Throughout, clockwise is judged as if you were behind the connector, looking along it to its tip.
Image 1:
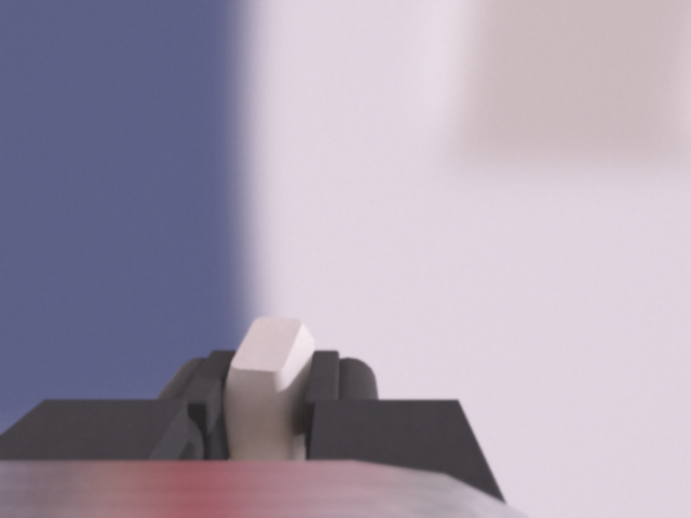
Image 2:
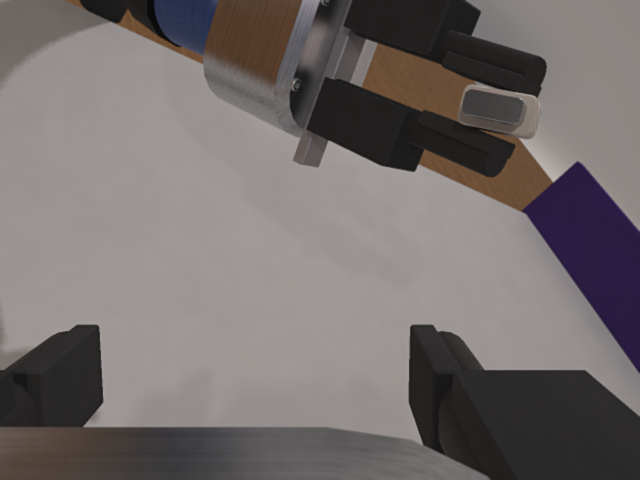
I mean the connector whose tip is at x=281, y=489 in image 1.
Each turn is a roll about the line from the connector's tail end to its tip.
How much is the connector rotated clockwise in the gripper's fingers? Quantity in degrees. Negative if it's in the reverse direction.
9.4
